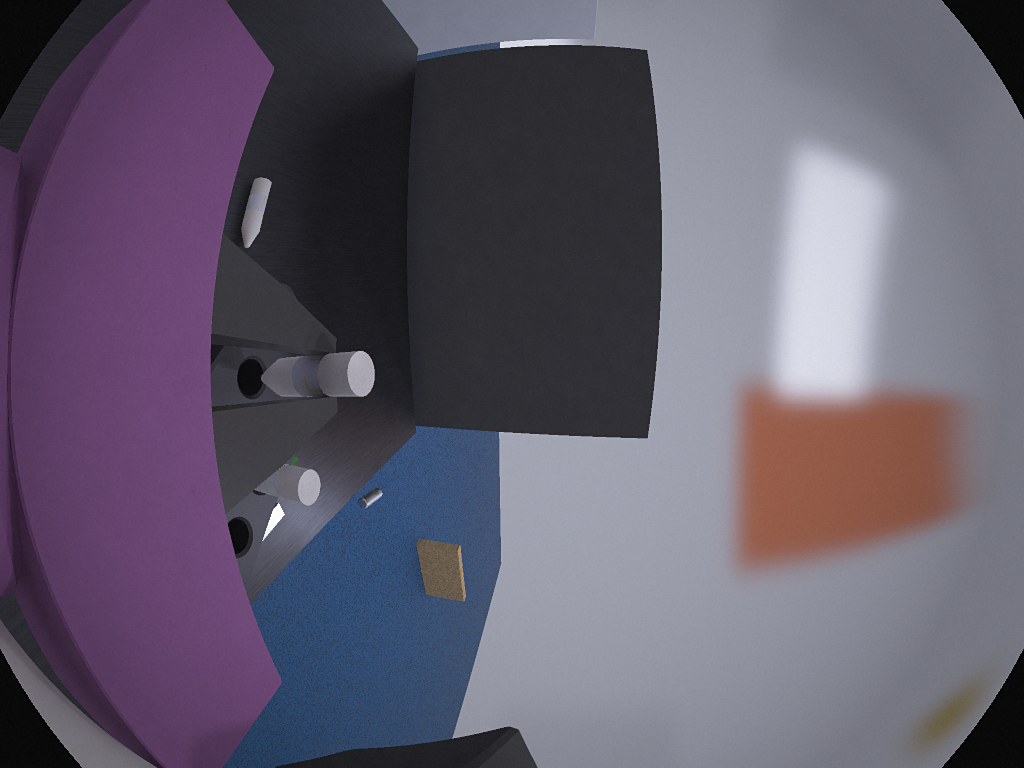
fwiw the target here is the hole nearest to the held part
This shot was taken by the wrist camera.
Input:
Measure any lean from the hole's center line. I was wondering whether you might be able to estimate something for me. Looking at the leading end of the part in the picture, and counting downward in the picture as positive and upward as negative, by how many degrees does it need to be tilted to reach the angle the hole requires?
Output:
-3°

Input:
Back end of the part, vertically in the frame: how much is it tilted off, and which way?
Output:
3°, up

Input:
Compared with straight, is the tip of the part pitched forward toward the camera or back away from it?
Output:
The tip is pitched back away from the camera.
